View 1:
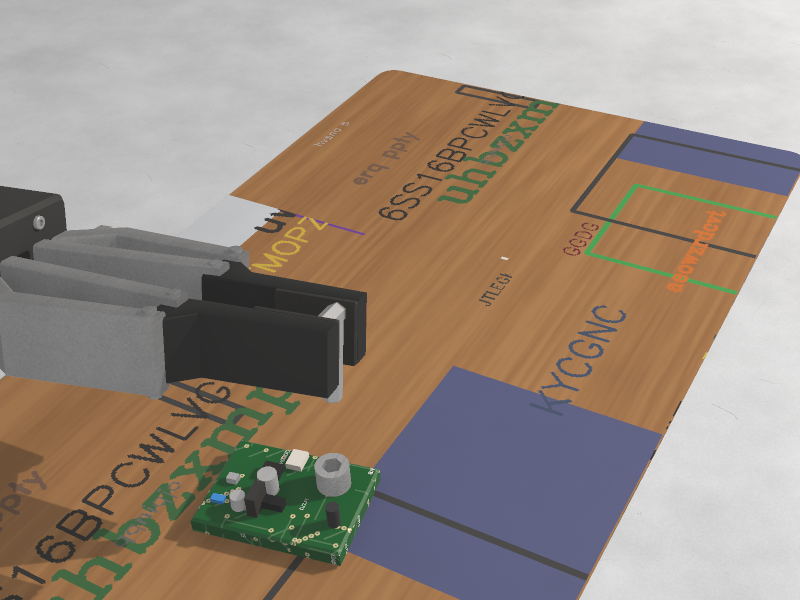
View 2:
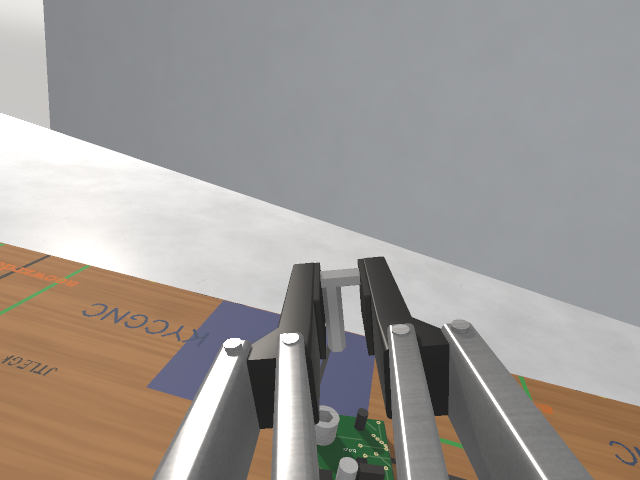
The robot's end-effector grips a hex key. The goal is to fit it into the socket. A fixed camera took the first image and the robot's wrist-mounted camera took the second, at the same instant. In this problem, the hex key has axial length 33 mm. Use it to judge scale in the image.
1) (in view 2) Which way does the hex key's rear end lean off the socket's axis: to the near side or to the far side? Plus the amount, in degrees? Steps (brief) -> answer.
If it were straight, the hex key would be seen about 56° from end-on
It's seen about 54° from end-on
Its rear end leans 56 - 54 = 2° to the near side, so its bottom points to the far side
Answer: near side, 2°
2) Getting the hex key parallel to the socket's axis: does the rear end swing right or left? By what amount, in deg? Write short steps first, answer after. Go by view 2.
Bottom at [337, 348]
30 mm back along its center line: [330, 278]
If it were straight, that would be at [352, 279]
The difference has a component of 21.4 px left
At about 2.76 px/mm, that's 21.4 / 2.76 = 7.8 mm
Its rear end leans asin(7.8 / 30) = 15° that way, so its bottom points right
Answer: right, 15°
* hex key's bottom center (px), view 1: [332, 399]
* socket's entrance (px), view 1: [331, 465]
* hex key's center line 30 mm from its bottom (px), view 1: [332, 315]
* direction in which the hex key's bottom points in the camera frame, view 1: [-0.03, 0.92, 0.39]
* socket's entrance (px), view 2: [324, 416]
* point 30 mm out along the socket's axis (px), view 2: [338, 355]
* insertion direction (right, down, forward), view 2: [-0.17, 0.92, 0.35]
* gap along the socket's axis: 31.5 mm
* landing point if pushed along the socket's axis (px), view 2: [323, 411]
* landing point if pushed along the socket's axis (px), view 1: [340, 466]
